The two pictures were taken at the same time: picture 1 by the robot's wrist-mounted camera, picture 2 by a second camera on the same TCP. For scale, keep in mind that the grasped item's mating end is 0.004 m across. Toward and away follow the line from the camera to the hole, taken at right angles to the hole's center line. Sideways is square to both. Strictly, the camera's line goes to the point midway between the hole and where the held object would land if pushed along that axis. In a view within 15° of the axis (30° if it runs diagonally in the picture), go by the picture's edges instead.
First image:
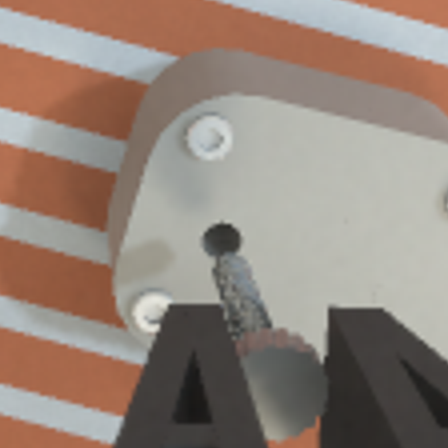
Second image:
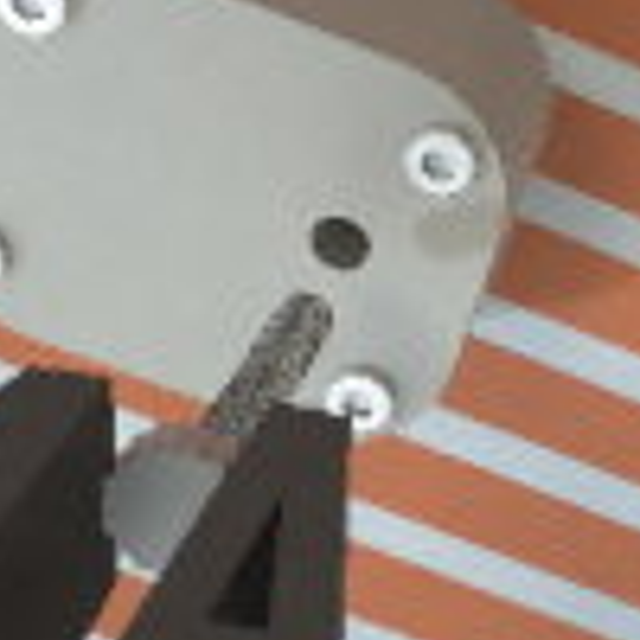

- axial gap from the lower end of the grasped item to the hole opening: 10 mm
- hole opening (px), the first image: (221, 241)
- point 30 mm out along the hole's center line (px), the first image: (256, 361)
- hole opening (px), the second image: (340, 243)
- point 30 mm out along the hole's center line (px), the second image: (224, 452)
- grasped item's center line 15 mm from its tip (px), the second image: (241, 418)
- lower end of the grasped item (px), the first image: (231, 269)
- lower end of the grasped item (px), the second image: (307, 315)
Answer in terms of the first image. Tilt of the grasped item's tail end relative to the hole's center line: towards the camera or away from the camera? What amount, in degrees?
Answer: 1° away
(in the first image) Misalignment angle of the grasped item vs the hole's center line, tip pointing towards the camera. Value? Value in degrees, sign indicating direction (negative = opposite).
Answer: 1
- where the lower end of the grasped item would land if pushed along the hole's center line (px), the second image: (341, 252)
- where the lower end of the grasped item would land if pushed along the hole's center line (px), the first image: (221, 235)
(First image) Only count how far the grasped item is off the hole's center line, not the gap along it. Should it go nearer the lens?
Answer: No
